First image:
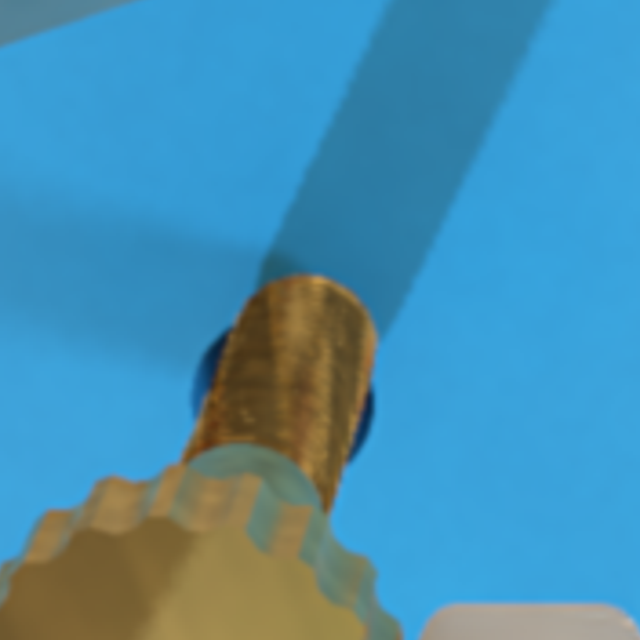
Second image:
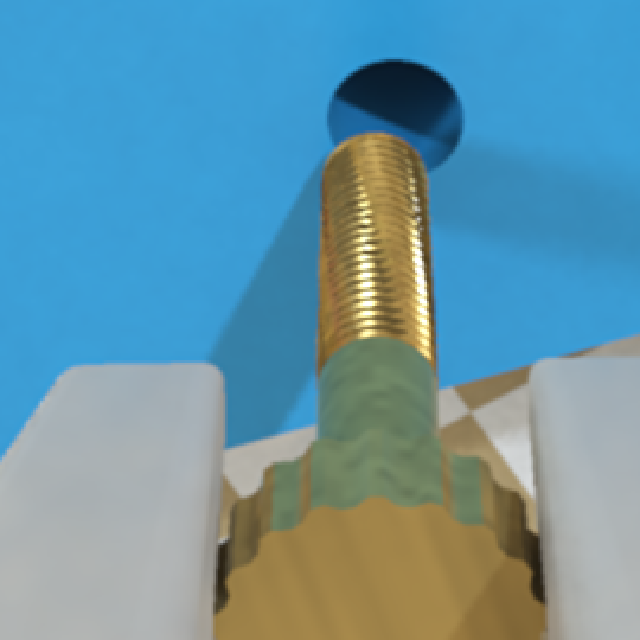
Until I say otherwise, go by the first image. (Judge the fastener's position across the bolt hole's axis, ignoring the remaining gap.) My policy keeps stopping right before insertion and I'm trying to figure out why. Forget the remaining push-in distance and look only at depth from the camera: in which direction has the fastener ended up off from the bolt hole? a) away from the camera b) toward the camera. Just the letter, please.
b

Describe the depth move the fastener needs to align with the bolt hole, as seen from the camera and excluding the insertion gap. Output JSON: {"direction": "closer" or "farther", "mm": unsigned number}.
{"direction": "farther", "mm": 2.6}

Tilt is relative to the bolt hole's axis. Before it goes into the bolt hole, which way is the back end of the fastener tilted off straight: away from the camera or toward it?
The back end is tilted 3.3° away from the camera.

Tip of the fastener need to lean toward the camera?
No

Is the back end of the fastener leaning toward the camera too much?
No
